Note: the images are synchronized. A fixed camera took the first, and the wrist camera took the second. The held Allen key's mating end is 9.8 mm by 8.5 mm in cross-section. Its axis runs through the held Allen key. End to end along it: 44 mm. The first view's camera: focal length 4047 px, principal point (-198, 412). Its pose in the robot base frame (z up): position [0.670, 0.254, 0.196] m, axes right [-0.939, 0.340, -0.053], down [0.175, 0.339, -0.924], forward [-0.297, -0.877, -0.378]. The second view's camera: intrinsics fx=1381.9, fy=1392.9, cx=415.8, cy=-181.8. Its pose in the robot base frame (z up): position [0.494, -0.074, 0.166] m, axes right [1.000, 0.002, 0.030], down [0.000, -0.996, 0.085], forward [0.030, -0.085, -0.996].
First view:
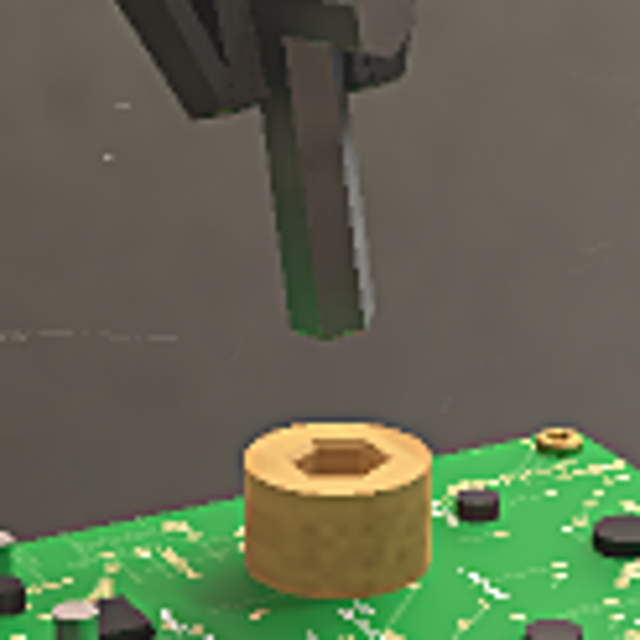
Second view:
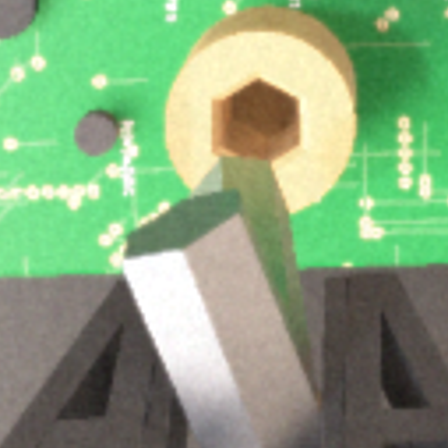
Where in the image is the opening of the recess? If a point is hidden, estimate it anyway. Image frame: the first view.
(337, 457)

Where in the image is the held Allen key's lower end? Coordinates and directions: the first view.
(333, 325)

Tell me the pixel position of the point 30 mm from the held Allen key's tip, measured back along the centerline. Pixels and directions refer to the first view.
(300, 74)

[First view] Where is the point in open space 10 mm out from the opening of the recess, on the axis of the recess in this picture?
(336, 375)

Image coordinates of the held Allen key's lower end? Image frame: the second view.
(238, 197)

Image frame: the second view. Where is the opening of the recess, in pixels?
(259, 125)

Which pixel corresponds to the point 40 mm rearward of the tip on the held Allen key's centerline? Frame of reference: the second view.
(252, 402)

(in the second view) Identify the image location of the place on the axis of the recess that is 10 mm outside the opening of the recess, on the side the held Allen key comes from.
(251, 154)

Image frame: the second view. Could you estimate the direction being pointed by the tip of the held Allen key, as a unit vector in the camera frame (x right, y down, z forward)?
[-0.15, -0.09, 0.98]

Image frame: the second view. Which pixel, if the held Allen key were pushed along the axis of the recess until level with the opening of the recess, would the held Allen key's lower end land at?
(252, 148)

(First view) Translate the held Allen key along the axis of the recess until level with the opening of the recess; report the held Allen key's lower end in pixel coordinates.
(333, 448)

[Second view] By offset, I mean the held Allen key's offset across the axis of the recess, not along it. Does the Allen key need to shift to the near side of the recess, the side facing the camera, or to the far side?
near

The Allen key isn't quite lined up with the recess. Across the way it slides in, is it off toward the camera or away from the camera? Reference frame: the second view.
away

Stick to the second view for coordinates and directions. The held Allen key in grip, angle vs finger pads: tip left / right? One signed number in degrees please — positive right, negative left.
-7

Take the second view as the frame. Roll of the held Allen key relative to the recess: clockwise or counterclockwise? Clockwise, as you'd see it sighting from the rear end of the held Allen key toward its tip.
Counterclockwise

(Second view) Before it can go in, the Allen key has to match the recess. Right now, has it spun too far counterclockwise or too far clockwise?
counterclockwise

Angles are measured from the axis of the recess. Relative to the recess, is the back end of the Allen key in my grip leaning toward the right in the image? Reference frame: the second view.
Yes

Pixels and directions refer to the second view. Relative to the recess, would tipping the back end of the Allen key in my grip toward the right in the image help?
No

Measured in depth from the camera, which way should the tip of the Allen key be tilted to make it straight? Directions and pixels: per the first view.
Toward the camera

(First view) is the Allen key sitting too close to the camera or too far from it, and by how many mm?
too far from the camera, 3 mm
